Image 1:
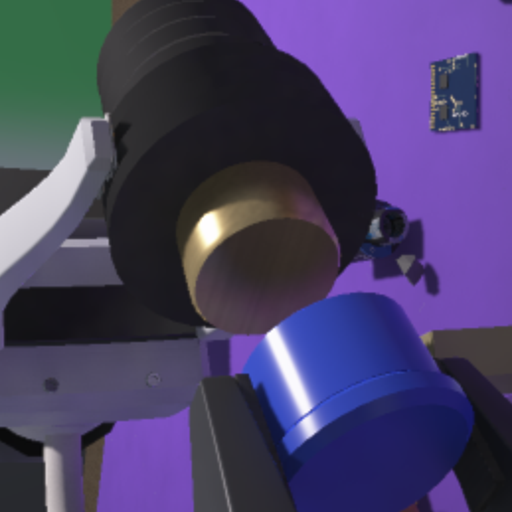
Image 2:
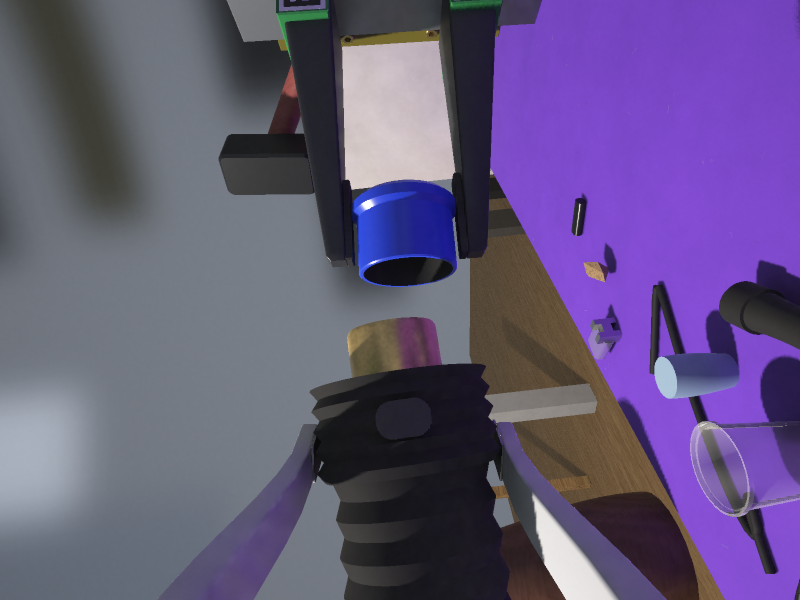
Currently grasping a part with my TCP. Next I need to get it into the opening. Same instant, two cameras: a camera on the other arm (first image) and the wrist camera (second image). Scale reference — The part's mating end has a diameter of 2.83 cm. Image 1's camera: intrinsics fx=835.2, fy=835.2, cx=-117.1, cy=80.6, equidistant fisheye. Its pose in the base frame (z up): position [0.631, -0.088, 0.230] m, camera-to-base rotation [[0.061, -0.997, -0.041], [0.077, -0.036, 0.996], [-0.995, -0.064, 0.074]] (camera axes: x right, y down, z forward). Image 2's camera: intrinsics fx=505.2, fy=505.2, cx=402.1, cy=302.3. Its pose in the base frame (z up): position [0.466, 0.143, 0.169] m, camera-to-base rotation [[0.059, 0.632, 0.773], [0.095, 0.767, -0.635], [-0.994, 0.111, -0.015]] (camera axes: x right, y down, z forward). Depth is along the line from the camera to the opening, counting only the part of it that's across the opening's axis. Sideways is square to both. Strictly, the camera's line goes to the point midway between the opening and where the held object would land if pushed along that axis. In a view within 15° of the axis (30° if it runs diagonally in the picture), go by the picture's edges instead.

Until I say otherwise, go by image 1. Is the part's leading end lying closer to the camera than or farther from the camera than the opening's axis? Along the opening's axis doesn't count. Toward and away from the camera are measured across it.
Closer
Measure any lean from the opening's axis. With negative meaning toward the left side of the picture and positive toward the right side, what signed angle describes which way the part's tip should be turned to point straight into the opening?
+4°
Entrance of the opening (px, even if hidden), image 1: (325, 362)
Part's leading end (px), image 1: (268, 279)
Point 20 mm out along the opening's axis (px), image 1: (288, 285)
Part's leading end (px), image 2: (390, 328)
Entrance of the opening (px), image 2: (408, 272)
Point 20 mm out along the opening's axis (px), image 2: (412, 334)
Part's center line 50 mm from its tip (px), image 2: (414, 494)
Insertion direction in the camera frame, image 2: [-0.07, -0.96, 0.26]
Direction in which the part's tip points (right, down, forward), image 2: [-0.14, -0.96, 0.25]
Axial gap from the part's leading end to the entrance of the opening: 17 mm
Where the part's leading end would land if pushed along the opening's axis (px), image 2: (387, 278)
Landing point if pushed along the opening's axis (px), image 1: (299, 345)
